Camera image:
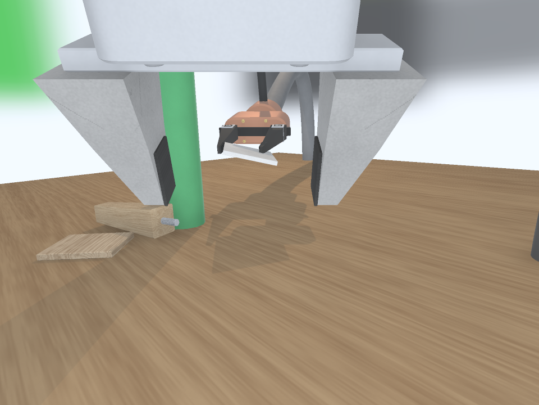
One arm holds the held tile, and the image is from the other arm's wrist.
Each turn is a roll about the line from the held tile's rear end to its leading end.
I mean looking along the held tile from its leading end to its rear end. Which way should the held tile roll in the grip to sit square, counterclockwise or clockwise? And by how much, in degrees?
14 degrees counterclockwise
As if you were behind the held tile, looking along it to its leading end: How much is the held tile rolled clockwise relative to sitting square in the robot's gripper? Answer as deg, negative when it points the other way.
-14
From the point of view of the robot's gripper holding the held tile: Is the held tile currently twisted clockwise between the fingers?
No
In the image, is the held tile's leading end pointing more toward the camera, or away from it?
Toward
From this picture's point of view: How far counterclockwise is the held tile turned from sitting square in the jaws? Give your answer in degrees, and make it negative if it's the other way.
-14
